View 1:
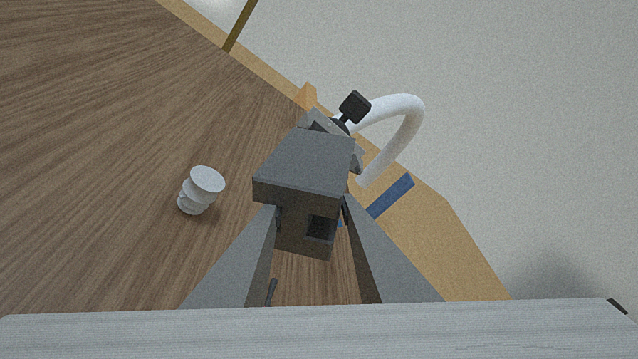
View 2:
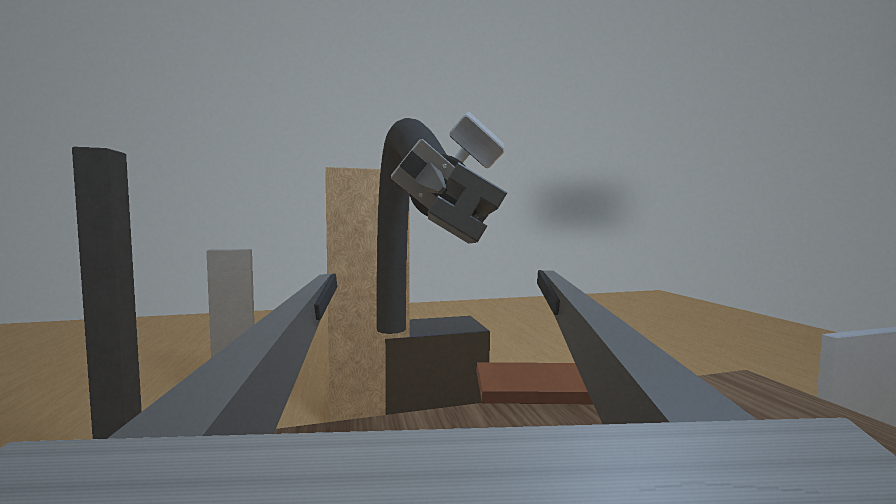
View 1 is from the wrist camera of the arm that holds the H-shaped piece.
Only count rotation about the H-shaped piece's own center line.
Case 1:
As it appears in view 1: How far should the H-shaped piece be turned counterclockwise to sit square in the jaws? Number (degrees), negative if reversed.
6.8

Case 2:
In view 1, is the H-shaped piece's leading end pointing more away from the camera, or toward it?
Away

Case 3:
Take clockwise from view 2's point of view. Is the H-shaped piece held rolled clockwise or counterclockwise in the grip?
Counterclockwise
